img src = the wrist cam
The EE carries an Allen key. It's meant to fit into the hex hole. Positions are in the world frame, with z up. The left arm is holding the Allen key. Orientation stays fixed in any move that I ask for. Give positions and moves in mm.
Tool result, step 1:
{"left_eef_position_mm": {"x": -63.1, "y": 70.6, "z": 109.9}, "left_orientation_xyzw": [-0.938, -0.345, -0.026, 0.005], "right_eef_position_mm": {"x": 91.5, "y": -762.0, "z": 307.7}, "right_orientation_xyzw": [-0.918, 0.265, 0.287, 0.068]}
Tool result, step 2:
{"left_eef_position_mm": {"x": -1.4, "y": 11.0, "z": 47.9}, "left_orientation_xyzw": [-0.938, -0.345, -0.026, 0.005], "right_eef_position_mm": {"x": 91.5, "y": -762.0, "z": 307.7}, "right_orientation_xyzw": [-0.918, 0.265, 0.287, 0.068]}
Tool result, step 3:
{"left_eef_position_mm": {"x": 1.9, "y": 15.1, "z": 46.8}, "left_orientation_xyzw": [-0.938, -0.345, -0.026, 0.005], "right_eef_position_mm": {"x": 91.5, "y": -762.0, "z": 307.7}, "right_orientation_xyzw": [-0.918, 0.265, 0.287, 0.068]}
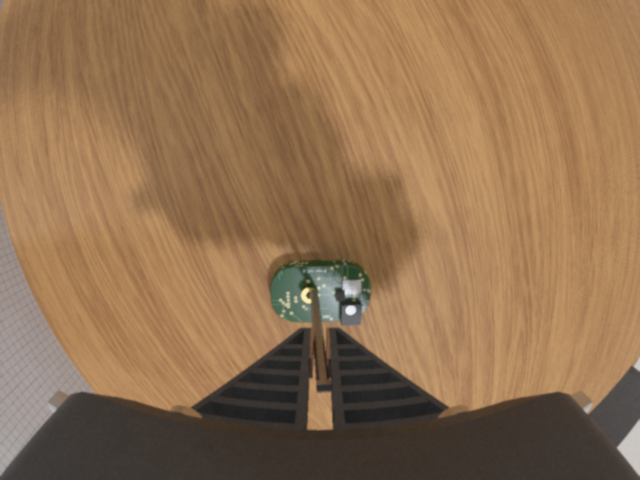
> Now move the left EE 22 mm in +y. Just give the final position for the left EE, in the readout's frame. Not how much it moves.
{"x": 1.9, "y": 37.1, "z": 46.8}
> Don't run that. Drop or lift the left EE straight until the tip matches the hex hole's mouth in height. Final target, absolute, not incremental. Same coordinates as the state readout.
{"x": 1.9, "y": 15.1, "z": 46.6}
